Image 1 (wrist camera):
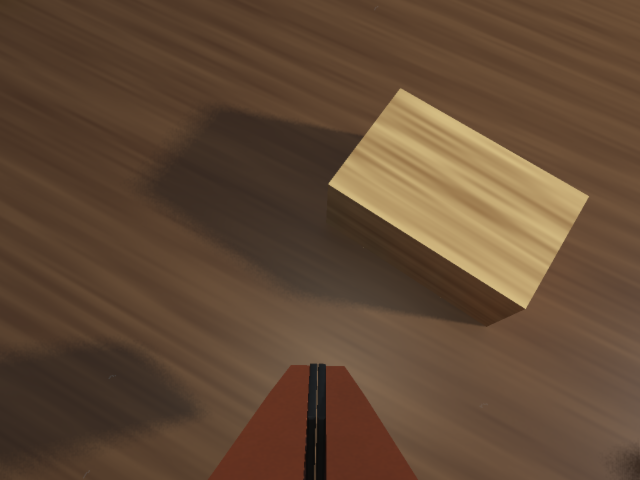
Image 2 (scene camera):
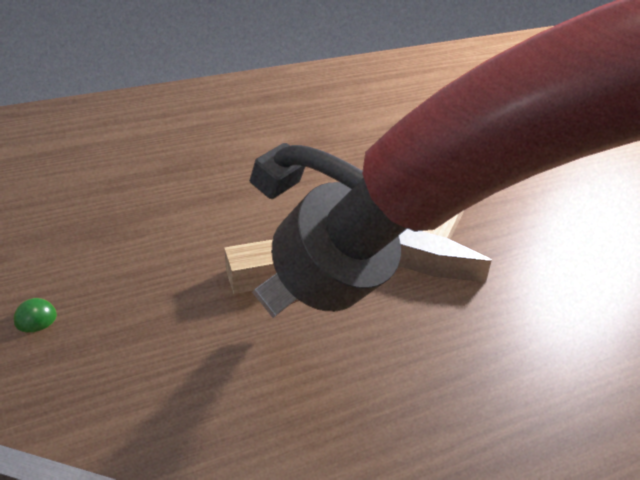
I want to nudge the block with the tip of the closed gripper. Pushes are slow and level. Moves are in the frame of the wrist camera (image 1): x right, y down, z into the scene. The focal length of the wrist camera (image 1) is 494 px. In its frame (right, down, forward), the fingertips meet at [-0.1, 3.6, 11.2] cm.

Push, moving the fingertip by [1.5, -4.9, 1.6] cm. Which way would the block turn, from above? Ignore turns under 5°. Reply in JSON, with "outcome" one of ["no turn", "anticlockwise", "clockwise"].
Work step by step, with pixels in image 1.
The push goes from [316, 398] to [376, 189].
In image 1, it goes mostly up.
The center of mass is at [444, 210]. Projected to the push's height, it's at [451, 199].
The push's line passes left of the center of mass.
Pushing up, left of the center of mass, turns it clockwise.
Answer: {"outcome": "clockwise"}
